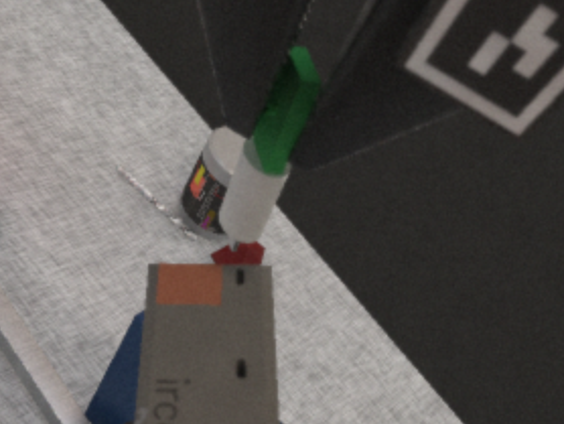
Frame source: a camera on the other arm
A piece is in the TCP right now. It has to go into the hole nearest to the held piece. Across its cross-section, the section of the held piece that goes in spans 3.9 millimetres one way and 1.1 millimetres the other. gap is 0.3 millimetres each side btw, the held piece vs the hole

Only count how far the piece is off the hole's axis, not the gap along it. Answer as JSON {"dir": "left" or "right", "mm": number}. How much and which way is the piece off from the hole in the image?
{"dir": "left", "mm": 2}
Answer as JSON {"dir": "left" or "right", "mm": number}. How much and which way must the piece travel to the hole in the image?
{"dir": "right", "mm": 2}
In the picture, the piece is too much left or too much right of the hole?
Too much left
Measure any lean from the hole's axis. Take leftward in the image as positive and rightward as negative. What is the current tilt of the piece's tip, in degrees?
15°
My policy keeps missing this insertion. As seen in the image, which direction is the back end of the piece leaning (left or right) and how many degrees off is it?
Right, 15 degrees
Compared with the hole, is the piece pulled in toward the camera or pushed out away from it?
Pushed out
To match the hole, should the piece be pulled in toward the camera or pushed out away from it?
Pulled in
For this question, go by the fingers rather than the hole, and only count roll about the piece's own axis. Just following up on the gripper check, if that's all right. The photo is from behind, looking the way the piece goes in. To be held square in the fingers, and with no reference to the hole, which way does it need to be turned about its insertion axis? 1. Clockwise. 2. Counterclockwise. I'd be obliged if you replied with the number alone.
1
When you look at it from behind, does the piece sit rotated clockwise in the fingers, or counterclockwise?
counterclockwise
